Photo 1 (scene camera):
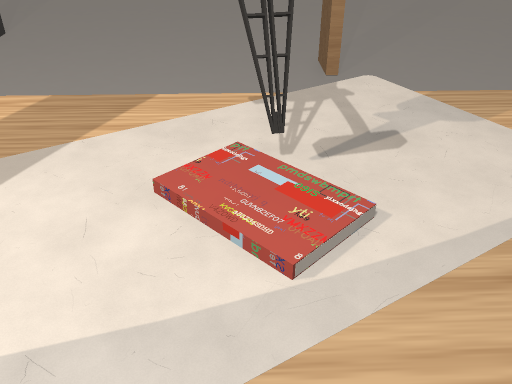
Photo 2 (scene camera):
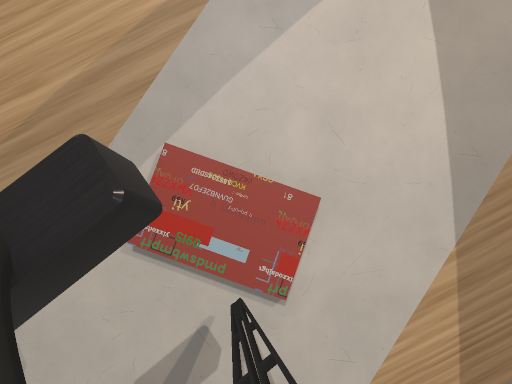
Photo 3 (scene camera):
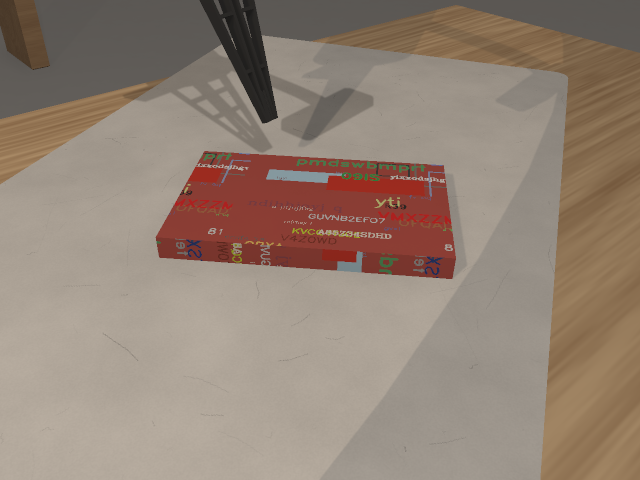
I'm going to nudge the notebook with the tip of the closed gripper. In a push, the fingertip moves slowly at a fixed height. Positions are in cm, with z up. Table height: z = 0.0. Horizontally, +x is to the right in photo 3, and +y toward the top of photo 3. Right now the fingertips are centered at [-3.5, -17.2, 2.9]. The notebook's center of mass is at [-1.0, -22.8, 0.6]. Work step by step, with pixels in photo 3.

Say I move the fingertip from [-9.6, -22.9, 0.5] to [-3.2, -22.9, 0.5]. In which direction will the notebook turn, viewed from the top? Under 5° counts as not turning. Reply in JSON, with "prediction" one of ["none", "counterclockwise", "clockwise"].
Center of mass: [313, 207]
Path: [146, 208] to [270, 210]
Looking along the push, its line passes 0.1 cm right of the center of mass.
That leaves almost no lever to turn it.
Answer: {"prediction": "none"}
